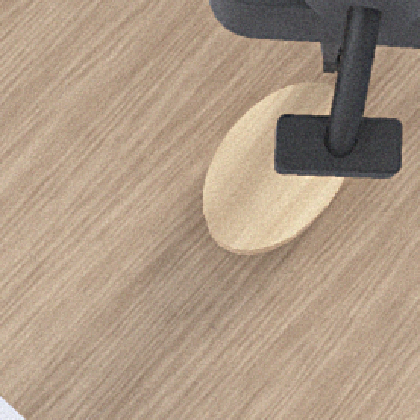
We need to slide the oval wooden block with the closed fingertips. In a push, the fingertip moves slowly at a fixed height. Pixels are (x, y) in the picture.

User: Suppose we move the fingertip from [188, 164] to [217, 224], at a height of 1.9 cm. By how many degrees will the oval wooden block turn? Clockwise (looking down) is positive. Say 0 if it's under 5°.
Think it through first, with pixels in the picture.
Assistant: In the picture, it goes mostly down.
The center of mass is at [279, 169].
The push's line passes left of the center of mass.
Pushing down, left of the center of mass, turns it counterclockwise.
Answer: -20
